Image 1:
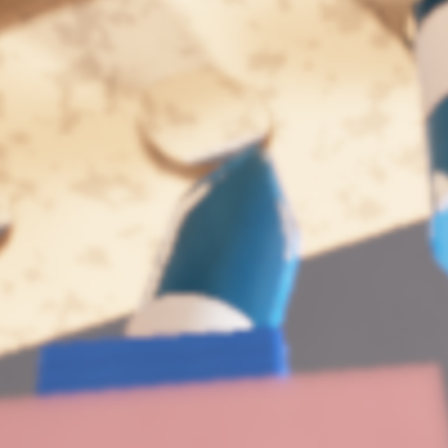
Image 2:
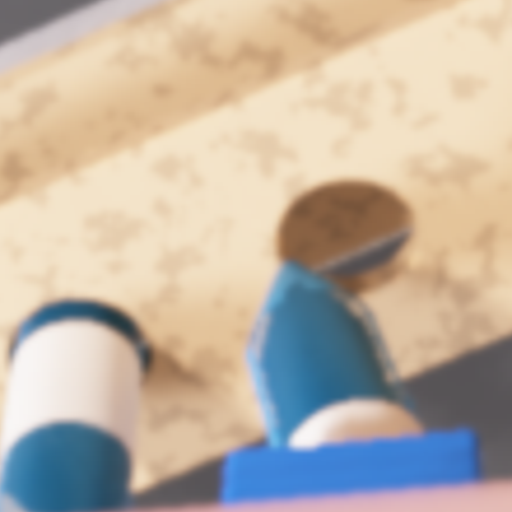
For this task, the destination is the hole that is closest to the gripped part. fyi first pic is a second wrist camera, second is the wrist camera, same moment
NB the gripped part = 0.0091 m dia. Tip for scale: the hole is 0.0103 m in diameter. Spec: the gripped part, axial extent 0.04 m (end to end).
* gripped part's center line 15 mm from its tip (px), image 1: x=213, y=297
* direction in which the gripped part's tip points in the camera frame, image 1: [0.24, -0.42, 0.88]
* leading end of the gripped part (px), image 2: x=289, y=274
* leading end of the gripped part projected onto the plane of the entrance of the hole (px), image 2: x=287, y=245
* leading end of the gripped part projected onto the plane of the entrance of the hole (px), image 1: x=260, y=129
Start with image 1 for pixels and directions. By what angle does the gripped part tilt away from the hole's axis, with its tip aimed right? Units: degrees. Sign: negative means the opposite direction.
+10
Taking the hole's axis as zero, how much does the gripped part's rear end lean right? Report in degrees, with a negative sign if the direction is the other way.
-10
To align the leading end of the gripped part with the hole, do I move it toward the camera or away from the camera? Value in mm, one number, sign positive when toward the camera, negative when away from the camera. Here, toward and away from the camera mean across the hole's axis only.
-0.5
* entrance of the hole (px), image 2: x=348, y=240
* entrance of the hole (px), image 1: x=202, y=129
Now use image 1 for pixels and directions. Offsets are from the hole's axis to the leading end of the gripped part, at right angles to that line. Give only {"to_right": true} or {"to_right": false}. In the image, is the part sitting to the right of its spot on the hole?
{"to_right": true}
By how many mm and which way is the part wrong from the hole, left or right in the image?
4.4 mm right
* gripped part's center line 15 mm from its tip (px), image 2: x=336, y=410
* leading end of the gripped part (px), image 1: x=259, y=157
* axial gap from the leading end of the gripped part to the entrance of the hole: 3.4 mm
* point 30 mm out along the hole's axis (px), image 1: x=174, y=429
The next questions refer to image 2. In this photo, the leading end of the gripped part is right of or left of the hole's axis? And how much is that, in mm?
left, 4.4 mm
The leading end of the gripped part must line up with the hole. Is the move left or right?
right
